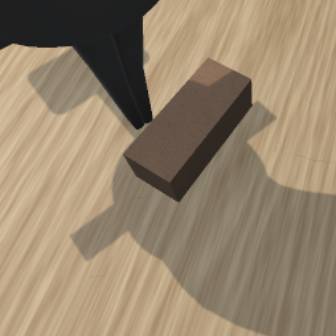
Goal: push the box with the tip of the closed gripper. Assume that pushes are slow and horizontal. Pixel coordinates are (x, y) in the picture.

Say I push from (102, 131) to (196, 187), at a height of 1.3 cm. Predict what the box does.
It slides, and turns counterclockwise by about 50° (seen from above).
